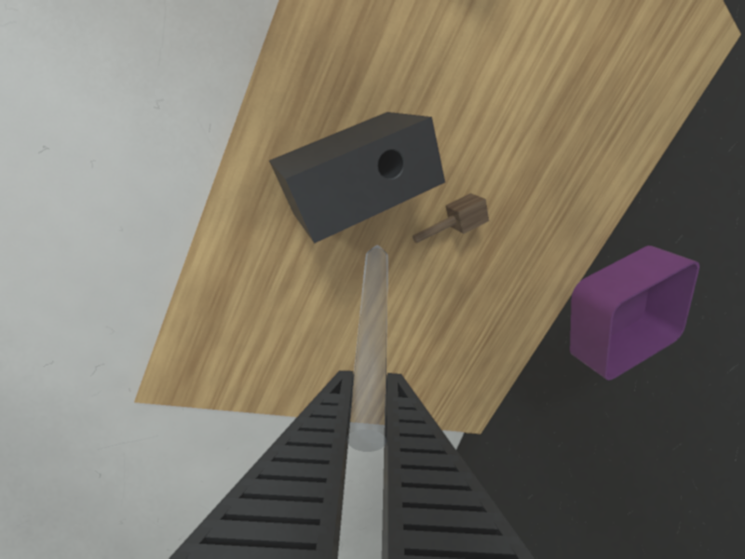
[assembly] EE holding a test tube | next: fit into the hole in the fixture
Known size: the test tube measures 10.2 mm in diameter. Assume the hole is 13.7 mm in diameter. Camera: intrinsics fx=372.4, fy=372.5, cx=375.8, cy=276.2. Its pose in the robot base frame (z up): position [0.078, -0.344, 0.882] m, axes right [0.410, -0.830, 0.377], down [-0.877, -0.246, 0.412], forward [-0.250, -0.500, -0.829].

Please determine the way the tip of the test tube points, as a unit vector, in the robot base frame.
[0.31, -0.30, -0.90]
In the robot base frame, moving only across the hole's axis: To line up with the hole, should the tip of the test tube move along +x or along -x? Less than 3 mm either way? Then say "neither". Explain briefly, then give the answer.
Move right ≈ 15.6 mm, along [0.44, -0.90, 0.00]
Move toward the bottom of the picture ≈ -33.8 mm, along [-0.90, -0.44, 0.00]
x: 15.6 × 0.44 + -33.8 × -0.9 = 37.3 mm
Final answer: +x
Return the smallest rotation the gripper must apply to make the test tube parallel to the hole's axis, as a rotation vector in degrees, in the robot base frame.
[18, 18, 0]
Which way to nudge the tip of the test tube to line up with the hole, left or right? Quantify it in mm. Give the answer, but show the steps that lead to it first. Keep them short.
Tip at [377, 247], hole at [391, 164]
Gap along the axis ≈ 20.2 mm
Pushed straight in, it lands at [362, 233]
Its miss has a component of 28.7 px left
Scale that way ≈ 1.84 px/mm
Offset = 28.7 / 1.84 = 15.6 mm
Final answer: 15.6 mm right
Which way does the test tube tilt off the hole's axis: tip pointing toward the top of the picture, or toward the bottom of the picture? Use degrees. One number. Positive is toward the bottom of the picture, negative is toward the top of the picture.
-8
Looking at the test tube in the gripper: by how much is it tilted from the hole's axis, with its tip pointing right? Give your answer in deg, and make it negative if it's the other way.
24
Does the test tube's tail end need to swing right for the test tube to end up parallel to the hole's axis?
yes
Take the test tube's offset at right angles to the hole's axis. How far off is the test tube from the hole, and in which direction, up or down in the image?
33.8 mm down
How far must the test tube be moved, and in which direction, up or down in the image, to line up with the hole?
33.8 mm up
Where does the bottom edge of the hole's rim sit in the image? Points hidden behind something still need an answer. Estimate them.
[390, 178]
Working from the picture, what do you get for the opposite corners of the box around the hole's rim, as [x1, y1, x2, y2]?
[378, 150, 403, 178]
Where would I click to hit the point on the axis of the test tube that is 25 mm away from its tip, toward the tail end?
[375, 277]
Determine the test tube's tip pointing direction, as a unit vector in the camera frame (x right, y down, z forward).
[0.03, -0.57, 0.82]
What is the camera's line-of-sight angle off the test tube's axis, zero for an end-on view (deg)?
30
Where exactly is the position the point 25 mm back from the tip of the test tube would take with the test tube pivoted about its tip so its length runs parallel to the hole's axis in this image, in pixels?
[400, 268]
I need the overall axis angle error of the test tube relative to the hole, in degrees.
25
